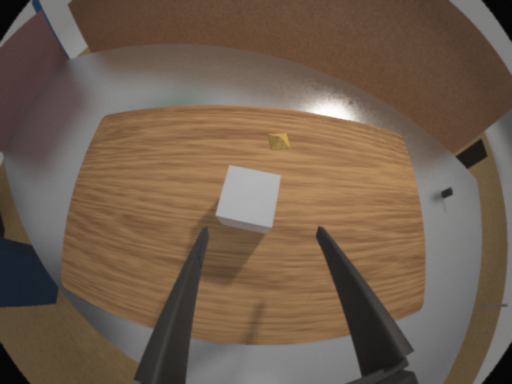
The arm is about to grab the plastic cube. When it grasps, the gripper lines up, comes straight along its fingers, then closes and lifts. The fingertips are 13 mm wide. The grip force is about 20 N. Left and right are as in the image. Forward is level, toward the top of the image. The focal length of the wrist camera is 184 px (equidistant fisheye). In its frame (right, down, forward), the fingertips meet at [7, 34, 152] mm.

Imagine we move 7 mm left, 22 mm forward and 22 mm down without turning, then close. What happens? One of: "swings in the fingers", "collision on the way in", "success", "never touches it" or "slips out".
success

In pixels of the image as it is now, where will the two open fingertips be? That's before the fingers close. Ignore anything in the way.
[207, 212] and [301, 212]

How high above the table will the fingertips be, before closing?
38 mm

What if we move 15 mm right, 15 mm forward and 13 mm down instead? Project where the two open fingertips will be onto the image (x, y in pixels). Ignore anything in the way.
[227, 218] and [324, 217]

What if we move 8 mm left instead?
[199, 231] and [308, 231]

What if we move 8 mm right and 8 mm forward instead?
[217, 222] and [324, 221]
